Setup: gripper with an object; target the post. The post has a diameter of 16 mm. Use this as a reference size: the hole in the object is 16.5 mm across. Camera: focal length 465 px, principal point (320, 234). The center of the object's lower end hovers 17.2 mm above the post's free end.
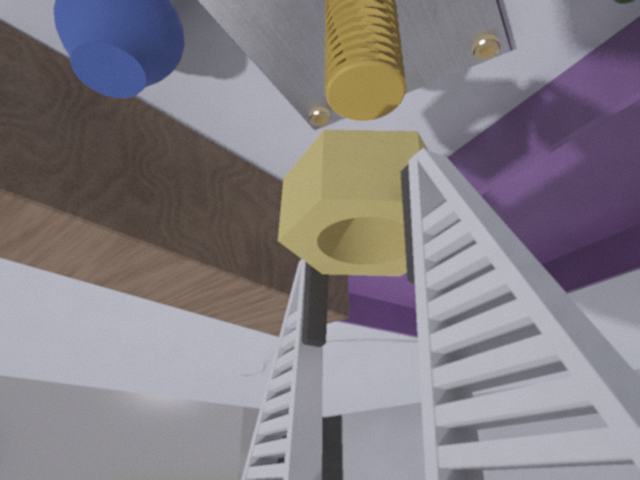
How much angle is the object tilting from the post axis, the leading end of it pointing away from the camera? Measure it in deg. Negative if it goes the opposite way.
+1
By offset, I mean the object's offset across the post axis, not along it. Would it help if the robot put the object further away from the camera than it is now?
No
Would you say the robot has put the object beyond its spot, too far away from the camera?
Yes
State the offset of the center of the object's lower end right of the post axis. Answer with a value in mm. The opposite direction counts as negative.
-1
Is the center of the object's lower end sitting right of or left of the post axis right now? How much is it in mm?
left, 1 mm
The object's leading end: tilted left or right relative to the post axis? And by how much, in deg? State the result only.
right, 2°
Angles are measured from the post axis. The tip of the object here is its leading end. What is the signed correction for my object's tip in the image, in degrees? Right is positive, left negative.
-2°
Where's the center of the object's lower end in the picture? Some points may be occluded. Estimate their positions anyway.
(364, 177)
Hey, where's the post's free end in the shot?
(365, 95)
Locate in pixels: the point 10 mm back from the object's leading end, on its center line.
(365, 224)
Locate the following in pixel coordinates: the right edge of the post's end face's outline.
(403, 91)
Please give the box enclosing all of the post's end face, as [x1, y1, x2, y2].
[328, 65, 403, 120]
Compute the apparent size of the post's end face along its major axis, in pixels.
75 px
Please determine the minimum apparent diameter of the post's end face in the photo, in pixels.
55 px
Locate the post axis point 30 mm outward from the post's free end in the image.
(373, 229)
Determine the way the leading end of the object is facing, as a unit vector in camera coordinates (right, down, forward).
[0.03, -0.87, 0.50]
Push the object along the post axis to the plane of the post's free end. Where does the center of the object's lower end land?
(361, 107)
